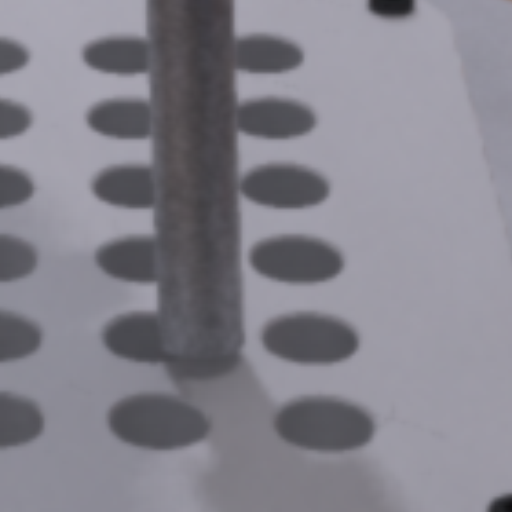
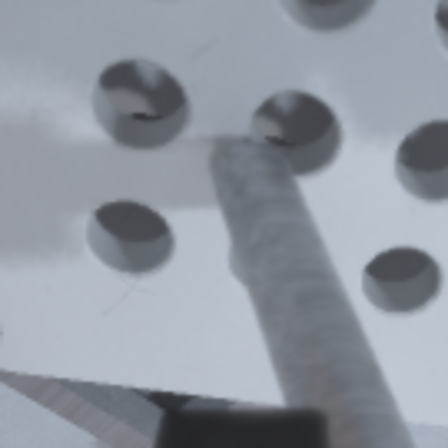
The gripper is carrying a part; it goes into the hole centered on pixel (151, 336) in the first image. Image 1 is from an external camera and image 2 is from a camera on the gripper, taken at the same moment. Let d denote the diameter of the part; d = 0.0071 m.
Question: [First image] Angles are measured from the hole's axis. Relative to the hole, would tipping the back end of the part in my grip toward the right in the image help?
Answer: Yes

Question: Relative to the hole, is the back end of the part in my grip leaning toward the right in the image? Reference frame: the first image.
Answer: No

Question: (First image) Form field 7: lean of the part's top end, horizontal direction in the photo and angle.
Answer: Left, 3.8°

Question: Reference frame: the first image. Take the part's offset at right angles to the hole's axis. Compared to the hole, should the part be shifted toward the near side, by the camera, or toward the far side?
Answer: Toward the far side, 3 mm.

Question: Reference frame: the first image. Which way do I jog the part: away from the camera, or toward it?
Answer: away

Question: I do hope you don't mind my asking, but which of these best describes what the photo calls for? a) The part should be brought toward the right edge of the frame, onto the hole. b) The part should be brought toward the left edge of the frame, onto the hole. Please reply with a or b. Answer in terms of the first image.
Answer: b

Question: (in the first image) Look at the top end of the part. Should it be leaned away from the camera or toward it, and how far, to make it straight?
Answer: Toward the camera, 10.9 degrees
